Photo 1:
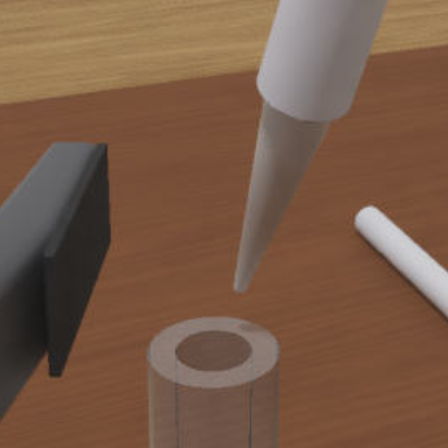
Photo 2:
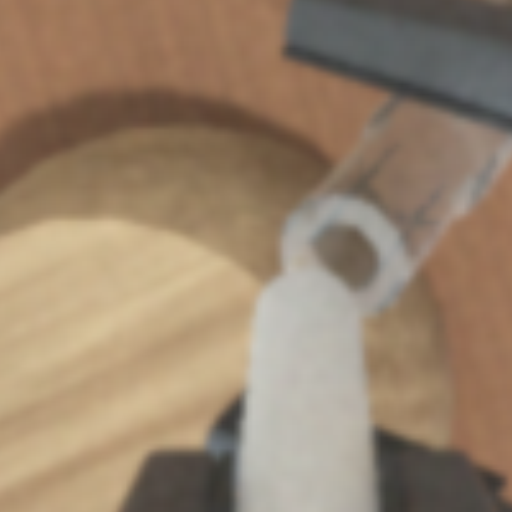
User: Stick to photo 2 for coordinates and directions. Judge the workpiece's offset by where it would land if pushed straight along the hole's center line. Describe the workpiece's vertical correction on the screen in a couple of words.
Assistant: Move it down

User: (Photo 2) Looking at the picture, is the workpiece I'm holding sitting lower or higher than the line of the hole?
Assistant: higher

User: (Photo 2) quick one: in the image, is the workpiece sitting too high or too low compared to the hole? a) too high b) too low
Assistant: a

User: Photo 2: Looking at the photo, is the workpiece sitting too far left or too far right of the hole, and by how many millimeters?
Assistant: Too far left, 2.1 mm

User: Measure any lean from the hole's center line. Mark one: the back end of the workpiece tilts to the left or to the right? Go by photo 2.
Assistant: right

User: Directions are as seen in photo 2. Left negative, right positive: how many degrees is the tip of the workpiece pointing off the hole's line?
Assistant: -18.7°

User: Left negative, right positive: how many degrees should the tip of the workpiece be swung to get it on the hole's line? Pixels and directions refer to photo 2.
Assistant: 18.7°

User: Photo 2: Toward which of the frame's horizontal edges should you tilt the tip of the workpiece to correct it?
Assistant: Toward the top edge

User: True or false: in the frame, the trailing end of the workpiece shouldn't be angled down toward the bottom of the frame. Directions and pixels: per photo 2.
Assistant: False

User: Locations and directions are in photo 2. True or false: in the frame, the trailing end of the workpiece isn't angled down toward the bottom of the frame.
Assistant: True
